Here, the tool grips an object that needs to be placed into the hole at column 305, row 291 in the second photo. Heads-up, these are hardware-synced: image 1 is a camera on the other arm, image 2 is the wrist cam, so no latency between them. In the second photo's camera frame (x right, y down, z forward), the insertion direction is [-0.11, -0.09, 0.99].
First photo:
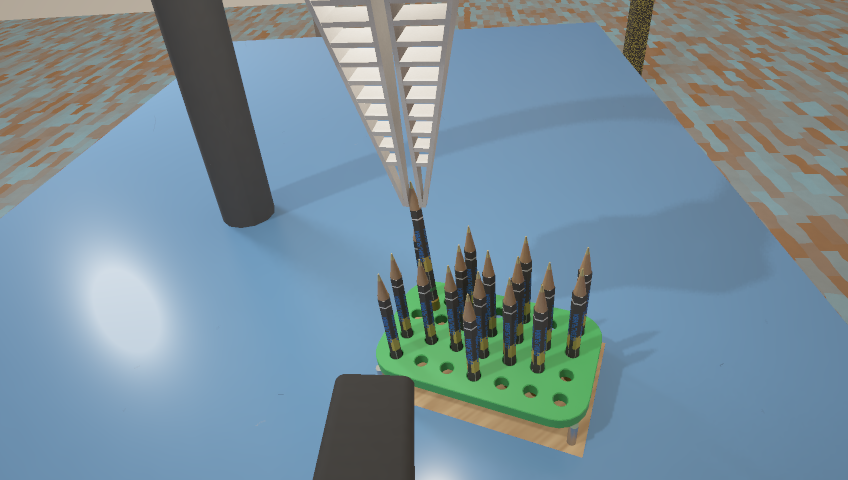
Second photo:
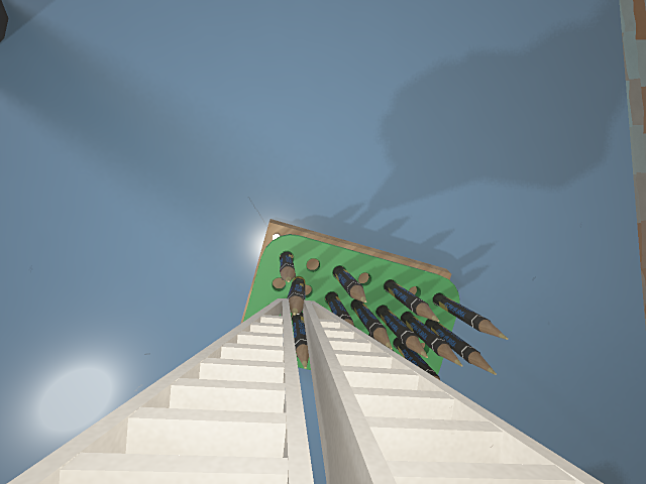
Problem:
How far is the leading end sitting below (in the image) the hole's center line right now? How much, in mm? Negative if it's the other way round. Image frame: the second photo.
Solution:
-6

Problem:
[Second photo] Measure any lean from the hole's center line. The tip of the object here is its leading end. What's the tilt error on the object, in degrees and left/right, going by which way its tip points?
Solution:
3° right

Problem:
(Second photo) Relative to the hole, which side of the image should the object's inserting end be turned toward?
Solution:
Left

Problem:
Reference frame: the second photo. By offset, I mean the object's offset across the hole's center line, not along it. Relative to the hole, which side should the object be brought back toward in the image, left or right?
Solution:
Right

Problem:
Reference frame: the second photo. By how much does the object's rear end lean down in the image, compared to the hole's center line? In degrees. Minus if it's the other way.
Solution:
-6

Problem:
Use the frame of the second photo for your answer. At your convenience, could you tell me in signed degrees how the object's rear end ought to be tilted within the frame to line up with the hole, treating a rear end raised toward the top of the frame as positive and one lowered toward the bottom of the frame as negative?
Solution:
-6°
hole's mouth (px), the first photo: (441, 319)
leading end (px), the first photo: (434, 308)
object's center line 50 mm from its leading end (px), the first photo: (422, 244)
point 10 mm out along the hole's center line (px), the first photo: (439, 308)
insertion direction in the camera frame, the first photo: [0.11, 0.75, 0.66]
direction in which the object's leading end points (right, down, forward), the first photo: [0.15, 0.81, 0.57]
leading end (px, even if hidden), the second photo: (298, 282)
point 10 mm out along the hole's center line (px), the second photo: (306, 295)
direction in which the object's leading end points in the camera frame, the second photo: [-0.05, 0.00, 1.00]
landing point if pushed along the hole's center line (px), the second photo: (298, 281)
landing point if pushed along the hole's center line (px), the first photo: (435, 311)
